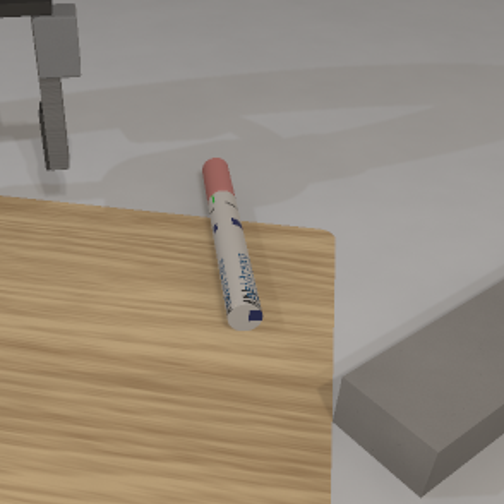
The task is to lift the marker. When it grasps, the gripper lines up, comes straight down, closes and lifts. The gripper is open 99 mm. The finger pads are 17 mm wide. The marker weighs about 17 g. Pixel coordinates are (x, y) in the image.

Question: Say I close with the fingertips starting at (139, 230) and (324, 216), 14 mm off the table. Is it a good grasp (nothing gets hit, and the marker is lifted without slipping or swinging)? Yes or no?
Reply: No
